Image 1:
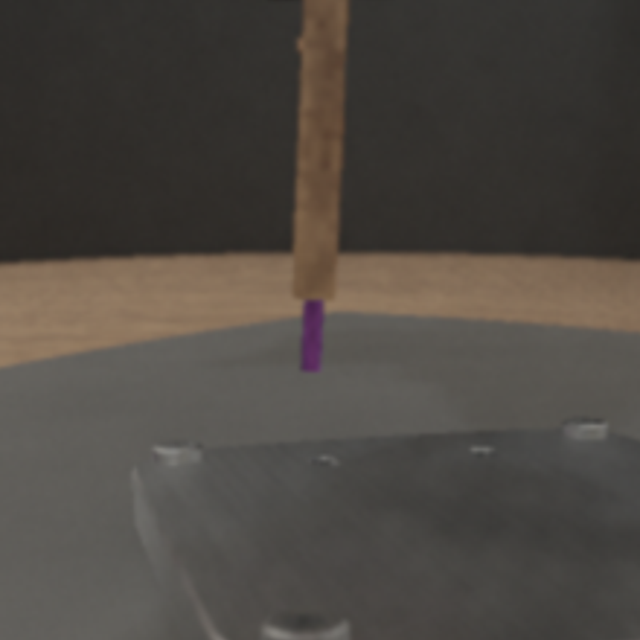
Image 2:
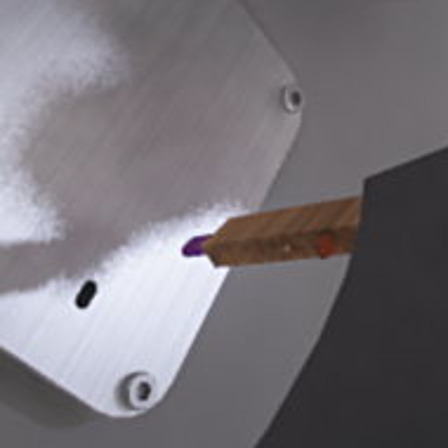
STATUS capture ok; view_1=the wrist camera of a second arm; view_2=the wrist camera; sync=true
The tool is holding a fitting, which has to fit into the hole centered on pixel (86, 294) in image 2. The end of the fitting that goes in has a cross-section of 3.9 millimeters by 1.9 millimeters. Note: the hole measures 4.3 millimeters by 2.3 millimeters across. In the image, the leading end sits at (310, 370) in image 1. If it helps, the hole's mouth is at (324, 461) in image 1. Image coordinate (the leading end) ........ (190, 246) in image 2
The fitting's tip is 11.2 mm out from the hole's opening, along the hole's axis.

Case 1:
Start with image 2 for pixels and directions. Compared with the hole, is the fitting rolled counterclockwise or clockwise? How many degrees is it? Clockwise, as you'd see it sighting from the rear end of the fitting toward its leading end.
clockwise, 16°
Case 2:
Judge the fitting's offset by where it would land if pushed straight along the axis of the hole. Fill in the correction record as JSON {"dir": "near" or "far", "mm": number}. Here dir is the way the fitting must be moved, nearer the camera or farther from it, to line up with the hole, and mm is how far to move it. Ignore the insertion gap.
{"dir": "near", "mm": 9.0}
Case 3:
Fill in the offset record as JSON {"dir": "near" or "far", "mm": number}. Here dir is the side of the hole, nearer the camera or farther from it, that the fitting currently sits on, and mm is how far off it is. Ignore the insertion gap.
{"dir": "far", "mm": 9.0}
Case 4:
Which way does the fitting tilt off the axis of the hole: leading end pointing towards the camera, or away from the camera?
away
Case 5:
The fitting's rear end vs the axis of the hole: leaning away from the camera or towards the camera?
towards
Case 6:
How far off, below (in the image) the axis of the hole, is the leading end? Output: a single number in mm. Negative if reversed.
-5.6
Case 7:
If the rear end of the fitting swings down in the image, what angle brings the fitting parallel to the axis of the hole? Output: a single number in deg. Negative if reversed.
+1
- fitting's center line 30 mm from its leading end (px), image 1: (324, 61)
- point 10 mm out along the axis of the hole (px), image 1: (322, 368)
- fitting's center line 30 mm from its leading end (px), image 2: (349, 225)
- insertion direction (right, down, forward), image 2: [-0.82, 0.10, 0.57]
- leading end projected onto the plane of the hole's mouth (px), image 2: (138, 251)
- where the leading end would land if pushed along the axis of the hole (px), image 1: (313, 484)
